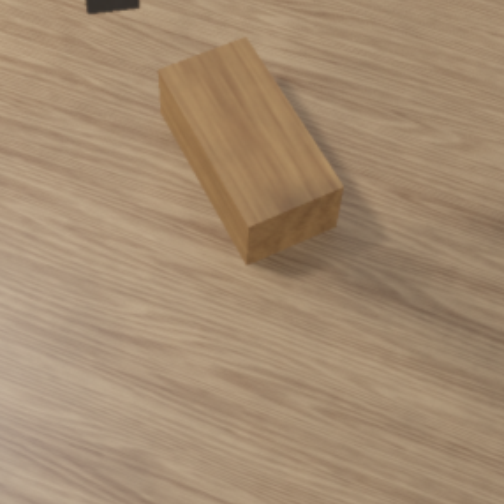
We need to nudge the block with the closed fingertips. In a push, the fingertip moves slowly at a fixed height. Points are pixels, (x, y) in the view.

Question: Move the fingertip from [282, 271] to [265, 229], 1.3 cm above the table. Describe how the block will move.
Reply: It slides along with almost no turn.
